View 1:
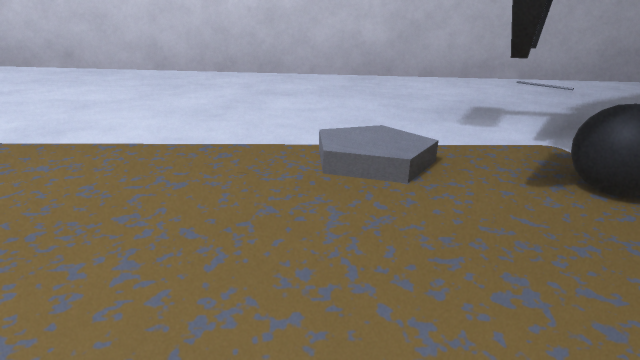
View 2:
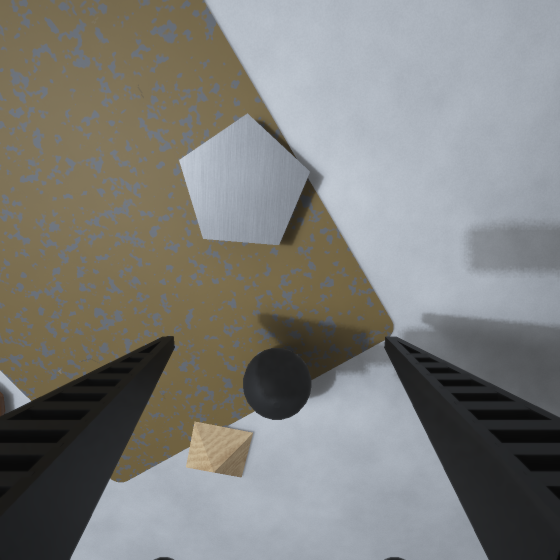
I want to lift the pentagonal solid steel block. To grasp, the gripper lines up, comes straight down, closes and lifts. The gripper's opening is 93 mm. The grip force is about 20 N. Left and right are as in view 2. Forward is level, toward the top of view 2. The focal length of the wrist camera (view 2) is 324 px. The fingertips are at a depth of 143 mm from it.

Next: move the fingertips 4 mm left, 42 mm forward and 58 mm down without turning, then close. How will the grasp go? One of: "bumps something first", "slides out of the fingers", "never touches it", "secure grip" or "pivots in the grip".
secure grip
